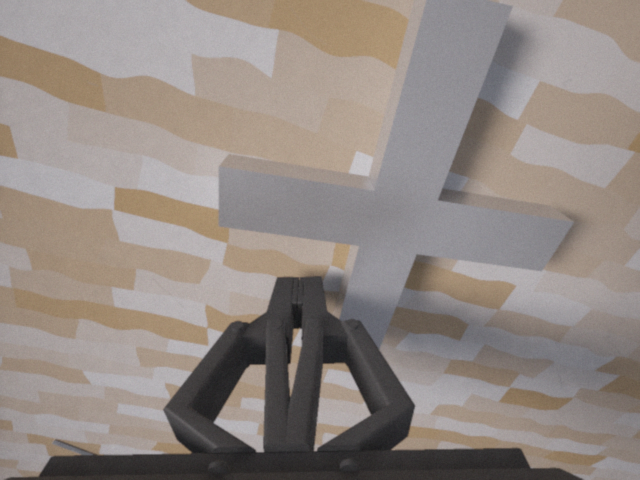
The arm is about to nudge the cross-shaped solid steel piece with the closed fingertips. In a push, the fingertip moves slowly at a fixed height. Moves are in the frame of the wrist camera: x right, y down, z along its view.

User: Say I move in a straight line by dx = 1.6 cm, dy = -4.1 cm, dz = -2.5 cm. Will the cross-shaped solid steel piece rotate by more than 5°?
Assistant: Yes

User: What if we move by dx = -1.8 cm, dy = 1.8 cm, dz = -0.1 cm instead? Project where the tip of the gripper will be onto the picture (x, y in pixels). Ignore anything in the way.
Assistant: [263, 326]
